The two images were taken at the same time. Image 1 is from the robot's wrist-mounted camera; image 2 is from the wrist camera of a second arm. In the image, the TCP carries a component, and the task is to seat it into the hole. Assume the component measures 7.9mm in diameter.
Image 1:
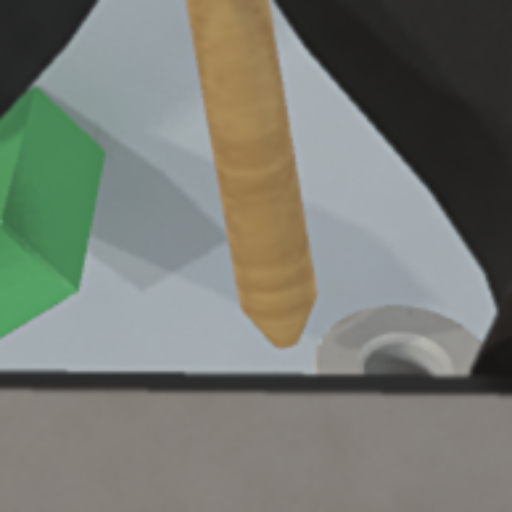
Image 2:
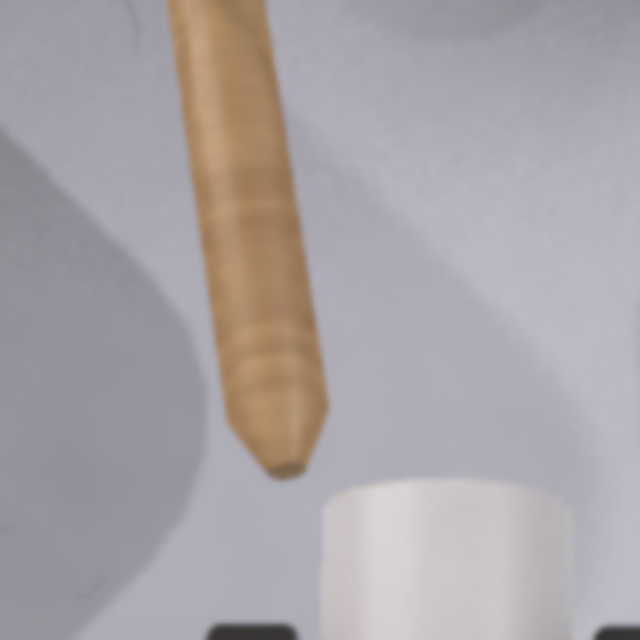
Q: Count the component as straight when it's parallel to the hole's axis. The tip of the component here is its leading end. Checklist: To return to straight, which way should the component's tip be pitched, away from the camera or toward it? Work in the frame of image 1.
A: The tip should be pitched 8° away from the camera.
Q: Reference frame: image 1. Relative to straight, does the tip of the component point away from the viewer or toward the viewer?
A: toward
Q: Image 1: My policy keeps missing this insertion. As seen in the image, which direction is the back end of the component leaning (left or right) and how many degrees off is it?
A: Left, 11 degrees
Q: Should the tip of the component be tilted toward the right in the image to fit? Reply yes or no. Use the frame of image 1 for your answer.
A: no
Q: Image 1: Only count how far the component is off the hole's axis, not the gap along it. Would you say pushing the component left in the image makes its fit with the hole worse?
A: Yes
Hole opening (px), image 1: (405, 366)
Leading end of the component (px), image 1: (285, 339)
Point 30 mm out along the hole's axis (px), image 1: (424, 114)
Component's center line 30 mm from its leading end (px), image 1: (237, 61)
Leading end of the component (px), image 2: (286, 471)
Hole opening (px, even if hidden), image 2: (448, 508)
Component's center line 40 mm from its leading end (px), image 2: (218, 17)
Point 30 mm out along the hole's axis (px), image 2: (452, 122)
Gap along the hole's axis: 3 mm
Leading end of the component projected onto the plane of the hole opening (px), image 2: (286, 508)
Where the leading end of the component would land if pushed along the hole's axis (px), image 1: (284, 361)
